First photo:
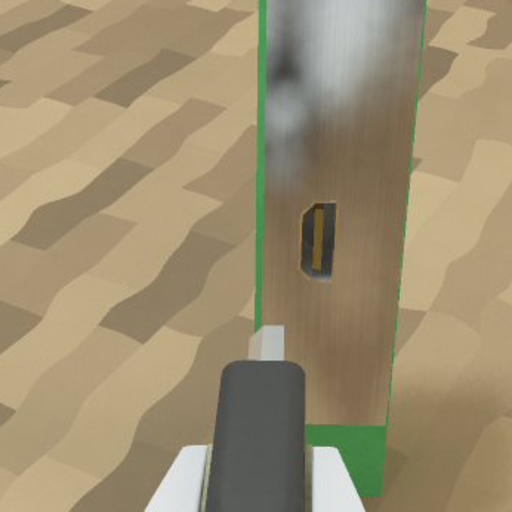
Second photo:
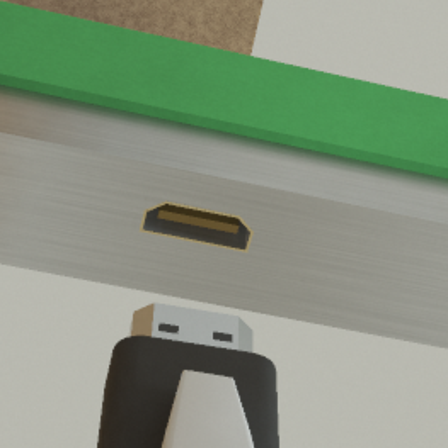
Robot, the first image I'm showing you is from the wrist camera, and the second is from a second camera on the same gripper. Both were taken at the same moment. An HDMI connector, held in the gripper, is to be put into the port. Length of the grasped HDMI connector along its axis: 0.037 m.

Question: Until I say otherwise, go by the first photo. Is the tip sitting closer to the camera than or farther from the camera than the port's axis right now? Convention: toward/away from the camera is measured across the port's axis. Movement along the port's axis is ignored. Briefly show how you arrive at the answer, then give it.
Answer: The first photo: tip at (267, 366), port at (317, 242)
The second photo: tip at (192, 322), port at (198, 225)
Let g be the gap along the axis, d the offset away from the first photo's camera, and s the offset to the right in the first photo
s ≈ -6.7 mm
In the first photo it looks 16.5 mm out along the axis: 0.57 g + 0.82 d + 0.03 s = 16.5
In the second photo it looks 11.2 mm out along the axis: 0.6 g - 0.13 d + 0.79 s = 11.2
Solving: g = 27.7 mm, d = 1.1 mm
Final answer: Farther
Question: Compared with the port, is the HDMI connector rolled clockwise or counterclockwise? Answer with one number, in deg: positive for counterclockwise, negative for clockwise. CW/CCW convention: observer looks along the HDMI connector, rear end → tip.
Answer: 1
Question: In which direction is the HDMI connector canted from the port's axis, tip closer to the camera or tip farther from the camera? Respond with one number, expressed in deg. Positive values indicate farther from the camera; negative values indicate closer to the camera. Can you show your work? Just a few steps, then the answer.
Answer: If it were straight, the HDMI connector would be seen about 41° from end-on
It's seen about 40° from end-on
Its rear end leans 41 - 40 = 1° closer to the camera, so its tip points farther from the camera
Final answer: 1
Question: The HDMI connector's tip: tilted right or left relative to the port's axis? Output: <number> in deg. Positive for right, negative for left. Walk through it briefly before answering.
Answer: Tip at (267, 366)
20 mm back along its center line: (259, 477)
If it were straight, that would be at (259, 479)
The difference has a component of 0.3 px left
At about 8.49 px/mm, that's 0.3 / 8.49 = 0.0 mm
Its rear end leans asin(0.0 / 20) = 0° that way
Final answer: 0
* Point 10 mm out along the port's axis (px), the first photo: (317, 281)
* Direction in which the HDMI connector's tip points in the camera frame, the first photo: [-0.02, -0.49, 0.87]
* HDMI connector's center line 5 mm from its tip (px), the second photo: (191, 352)
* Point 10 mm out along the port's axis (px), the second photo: (194, 270)
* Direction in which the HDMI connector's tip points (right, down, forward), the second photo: [-0.04, -0.51, 0.86]
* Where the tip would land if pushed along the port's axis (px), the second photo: (202, 185)
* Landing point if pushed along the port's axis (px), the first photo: (274, 246)
